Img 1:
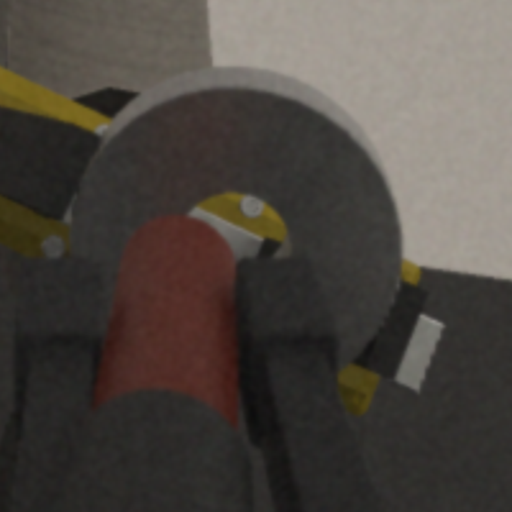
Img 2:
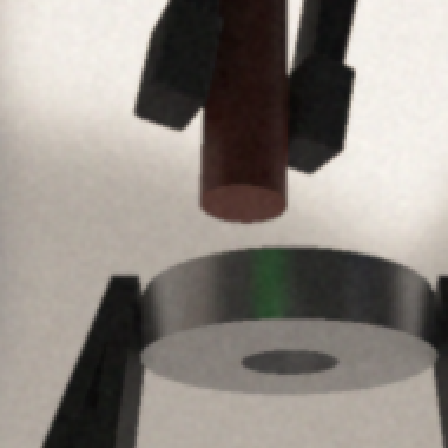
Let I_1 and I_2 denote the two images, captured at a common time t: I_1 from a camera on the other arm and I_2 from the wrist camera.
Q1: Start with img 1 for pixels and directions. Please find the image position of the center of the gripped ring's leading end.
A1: [233, 247]
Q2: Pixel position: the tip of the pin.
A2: [178, 270]
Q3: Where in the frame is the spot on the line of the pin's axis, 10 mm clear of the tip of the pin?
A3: [181, 238]
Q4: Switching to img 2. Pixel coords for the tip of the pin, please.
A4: [243, 205]
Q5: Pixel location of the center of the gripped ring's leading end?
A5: [289, 299]
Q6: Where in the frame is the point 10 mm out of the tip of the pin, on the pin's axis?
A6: [242, 266]
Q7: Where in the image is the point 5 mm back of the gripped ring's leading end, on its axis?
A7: [289, 331]
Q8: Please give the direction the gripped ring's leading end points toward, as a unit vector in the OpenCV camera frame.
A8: [-0.02, -0.96, 0.28]
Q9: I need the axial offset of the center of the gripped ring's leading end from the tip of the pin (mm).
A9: 15
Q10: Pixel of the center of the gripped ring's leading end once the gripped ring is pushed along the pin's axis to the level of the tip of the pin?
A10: [290, 205]
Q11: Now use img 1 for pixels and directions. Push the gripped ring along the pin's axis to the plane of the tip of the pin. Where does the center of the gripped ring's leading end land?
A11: [234, 296]
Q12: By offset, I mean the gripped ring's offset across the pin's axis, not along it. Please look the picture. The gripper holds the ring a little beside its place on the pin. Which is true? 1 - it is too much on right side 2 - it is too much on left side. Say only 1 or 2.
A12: 1
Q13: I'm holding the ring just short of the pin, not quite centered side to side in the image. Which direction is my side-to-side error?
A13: Rightward.
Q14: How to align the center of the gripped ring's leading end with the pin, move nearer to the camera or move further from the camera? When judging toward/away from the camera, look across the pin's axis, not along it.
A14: Nearer
